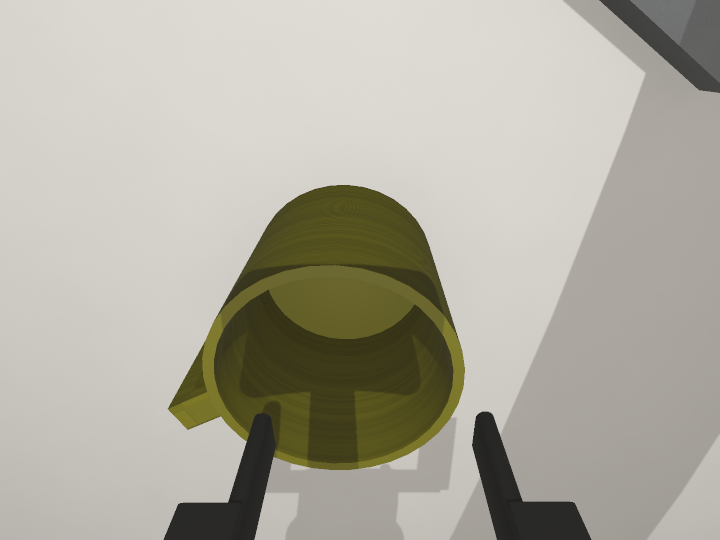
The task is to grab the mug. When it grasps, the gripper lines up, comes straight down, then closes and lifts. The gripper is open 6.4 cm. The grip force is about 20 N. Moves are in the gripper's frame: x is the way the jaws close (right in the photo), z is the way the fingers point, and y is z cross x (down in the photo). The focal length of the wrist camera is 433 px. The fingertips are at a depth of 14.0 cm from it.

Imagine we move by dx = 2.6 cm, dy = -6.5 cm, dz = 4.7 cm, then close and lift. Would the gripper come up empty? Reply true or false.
true

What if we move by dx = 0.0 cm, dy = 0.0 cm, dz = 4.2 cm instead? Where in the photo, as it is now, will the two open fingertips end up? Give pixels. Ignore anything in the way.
[293, 348] and [450, 347]

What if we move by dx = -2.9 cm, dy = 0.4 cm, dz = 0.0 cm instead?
[188, 438] and [381, 437]

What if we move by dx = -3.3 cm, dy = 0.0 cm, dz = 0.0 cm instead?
[172, 430] and [368, 428]

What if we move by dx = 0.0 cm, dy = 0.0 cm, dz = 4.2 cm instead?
[293, 349] and [450, 347]

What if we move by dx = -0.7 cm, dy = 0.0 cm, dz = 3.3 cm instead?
[272, 362] and [435, 361]

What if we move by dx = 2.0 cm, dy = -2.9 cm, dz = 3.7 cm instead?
[338, 294] and [513, 292]

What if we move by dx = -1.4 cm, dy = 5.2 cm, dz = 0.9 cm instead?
[258, 505] and [419, 504]

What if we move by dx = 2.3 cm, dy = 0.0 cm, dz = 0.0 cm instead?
[346, 429] and [546, 427]
